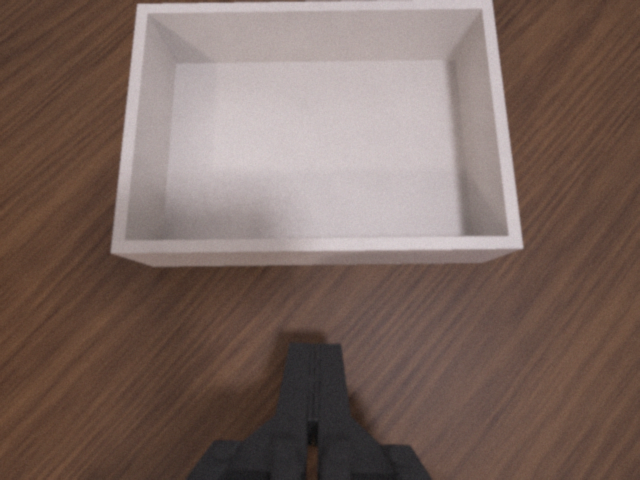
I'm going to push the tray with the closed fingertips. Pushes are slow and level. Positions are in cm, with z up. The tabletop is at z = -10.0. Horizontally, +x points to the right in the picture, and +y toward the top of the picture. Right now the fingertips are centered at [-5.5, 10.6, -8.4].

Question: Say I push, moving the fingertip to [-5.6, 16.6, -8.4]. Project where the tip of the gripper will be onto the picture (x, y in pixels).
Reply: [312, 189]

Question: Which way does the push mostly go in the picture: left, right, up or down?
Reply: up

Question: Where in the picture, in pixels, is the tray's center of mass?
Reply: [316, 144]

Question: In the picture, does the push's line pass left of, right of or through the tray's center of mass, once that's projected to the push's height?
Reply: Through it

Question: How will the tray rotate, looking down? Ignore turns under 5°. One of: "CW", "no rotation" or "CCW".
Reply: no rotation

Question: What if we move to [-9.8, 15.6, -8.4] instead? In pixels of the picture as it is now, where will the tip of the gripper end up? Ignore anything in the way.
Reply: [198, 214]

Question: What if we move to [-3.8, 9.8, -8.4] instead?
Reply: [366, 385]
